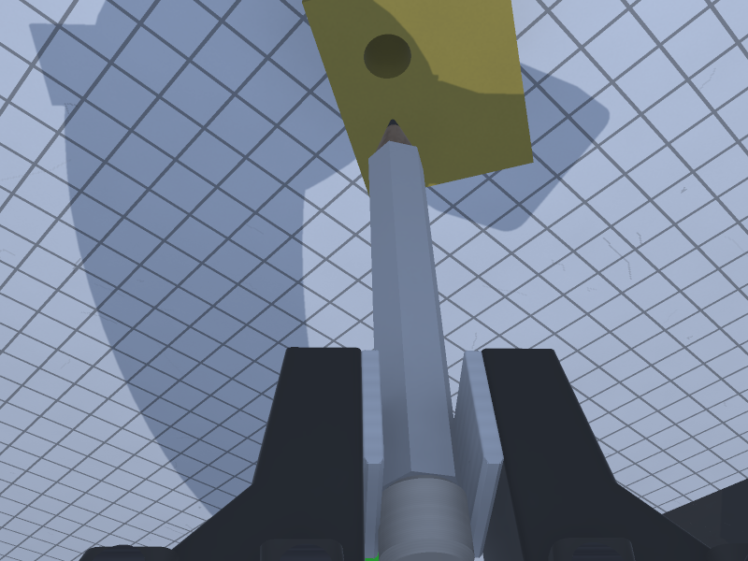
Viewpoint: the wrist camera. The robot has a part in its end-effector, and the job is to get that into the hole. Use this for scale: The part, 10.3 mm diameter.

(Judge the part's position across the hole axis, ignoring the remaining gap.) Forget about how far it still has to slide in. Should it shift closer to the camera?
No
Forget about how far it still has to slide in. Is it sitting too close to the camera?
Yes
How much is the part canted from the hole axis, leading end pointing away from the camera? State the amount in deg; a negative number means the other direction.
0
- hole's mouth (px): [387, 56]
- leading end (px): [392, 121]
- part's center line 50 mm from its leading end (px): [407, 306]
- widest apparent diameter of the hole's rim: 48 px
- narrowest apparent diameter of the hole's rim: 44 px
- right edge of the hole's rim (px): [411, 54]
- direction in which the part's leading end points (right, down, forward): [-0.02, -0.70, 0.72]
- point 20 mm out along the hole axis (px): [390, 101]
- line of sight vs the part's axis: 32°
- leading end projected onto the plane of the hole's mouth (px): [386, 45]
